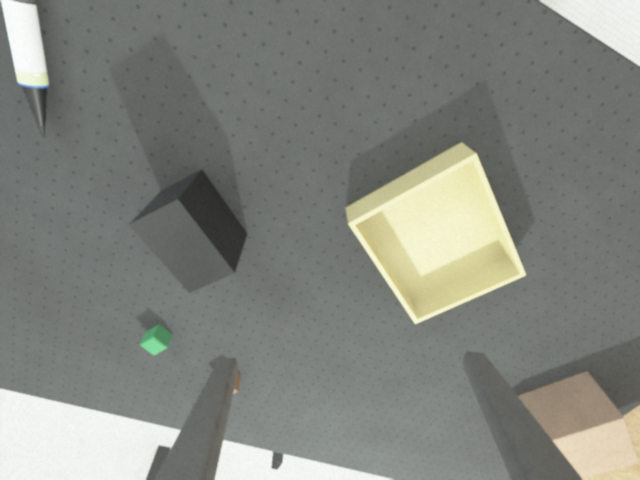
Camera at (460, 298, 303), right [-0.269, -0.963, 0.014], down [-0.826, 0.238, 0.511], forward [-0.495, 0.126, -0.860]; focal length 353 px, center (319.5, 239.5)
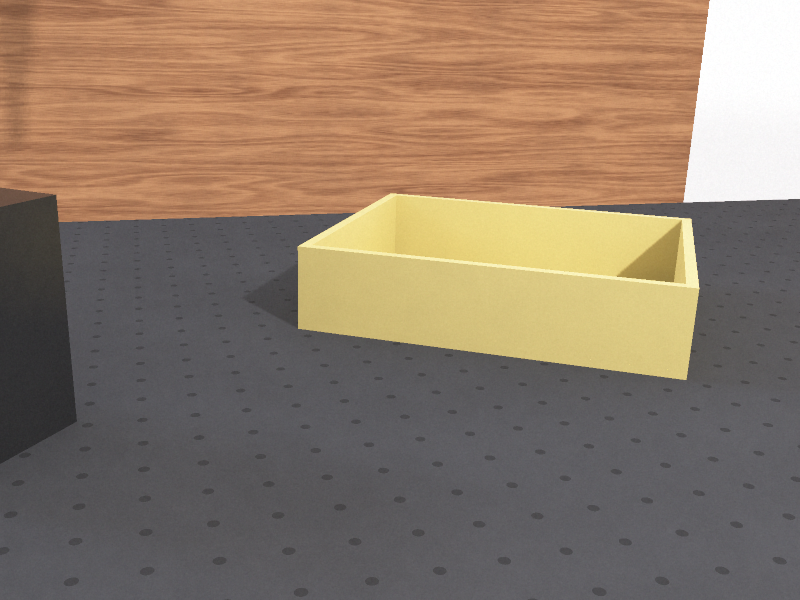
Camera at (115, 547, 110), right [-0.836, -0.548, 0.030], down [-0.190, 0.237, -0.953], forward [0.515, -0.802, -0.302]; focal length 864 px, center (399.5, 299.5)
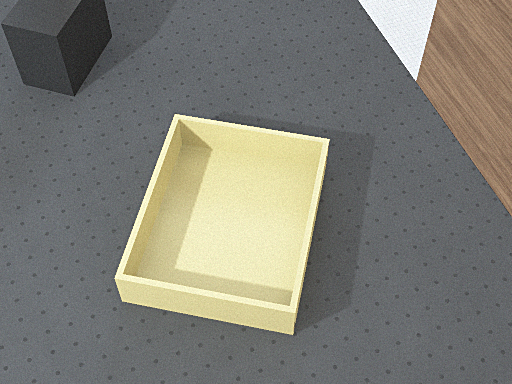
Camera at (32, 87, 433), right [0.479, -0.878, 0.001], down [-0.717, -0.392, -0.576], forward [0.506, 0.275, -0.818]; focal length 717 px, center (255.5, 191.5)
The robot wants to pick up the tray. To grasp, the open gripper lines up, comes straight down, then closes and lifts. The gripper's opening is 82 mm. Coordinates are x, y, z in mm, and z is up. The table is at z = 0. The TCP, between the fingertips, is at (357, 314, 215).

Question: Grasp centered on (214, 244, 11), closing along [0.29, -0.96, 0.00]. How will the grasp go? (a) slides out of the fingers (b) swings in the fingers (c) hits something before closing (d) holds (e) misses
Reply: d
